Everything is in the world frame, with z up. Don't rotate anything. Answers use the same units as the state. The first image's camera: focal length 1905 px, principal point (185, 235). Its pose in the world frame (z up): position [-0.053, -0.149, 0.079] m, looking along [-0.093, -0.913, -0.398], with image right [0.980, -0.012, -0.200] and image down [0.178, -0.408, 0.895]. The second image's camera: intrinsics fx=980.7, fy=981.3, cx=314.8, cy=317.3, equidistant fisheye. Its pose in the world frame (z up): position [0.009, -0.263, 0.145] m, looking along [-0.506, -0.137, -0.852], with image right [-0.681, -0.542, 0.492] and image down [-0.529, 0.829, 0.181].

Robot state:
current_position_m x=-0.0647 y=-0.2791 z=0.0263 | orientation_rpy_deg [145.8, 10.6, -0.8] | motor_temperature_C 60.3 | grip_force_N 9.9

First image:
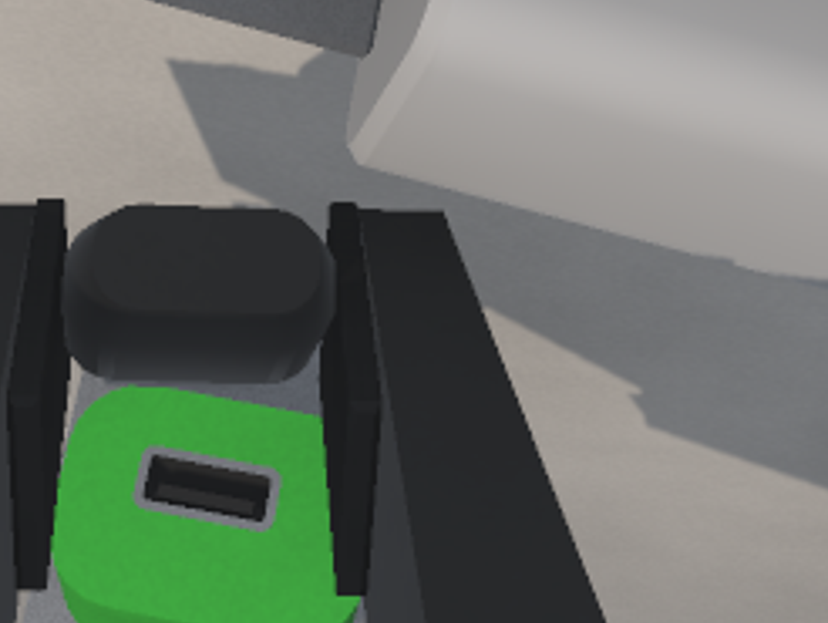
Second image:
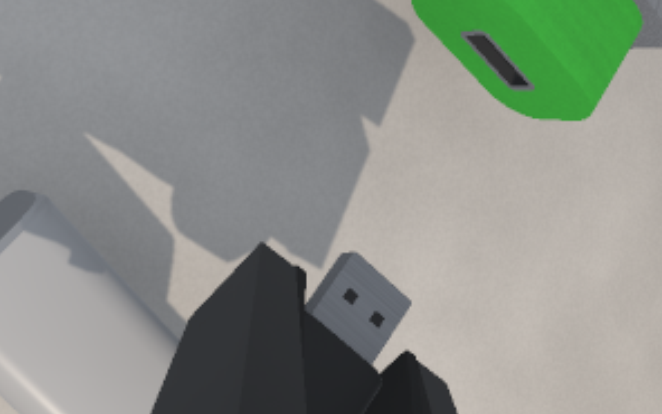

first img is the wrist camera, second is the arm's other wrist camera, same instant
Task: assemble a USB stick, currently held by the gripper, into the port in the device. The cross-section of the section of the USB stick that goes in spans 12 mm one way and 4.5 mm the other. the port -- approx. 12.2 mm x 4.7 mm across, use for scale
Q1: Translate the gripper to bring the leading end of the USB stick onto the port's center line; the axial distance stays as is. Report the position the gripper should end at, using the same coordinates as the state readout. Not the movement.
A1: x=-0.0630 y=-0.2791 z=0.0246
